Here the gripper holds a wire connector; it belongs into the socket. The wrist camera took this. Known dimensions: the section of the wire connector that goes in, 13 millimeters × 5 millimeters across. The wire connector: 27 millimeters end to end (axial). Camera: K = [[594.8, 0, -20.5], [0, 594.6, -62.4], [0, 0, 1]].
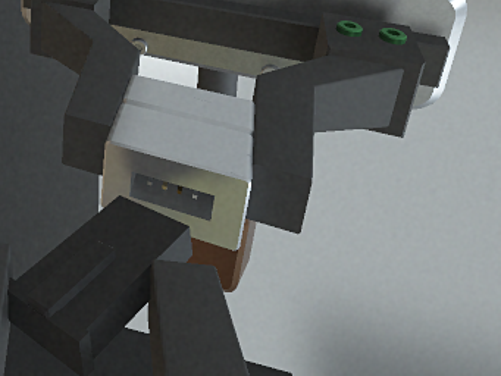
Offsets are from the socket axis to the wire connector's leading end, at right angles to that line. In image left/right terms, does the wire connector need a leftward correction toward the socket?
No
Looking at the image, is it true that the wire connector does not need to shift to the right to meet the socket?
No
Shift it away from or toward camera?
Toward
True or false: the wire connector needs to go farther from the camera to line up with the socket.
False
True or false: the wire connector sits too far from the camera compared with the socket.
True
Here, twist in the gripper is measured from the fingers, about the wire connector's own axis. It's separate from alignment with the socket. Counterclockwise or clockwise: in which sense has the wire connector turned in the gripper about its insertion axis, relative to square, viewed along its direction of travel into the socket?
Counterclockwise
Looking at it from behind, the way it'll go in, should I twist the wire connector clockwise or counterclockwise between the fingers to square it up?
clockwise
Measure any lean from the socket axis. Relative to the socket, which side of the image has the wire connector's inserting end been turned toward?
Right
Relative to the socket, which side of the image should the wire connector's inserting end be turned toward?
Left
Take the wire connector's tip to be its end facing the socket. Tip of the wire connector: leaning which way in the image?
Right
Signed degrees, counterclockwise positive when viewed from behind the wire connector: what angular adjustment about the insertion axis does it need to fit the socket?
-13
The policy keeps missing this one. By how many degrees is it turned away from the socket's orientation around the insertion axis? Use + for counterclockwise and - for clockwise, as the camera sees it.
13°
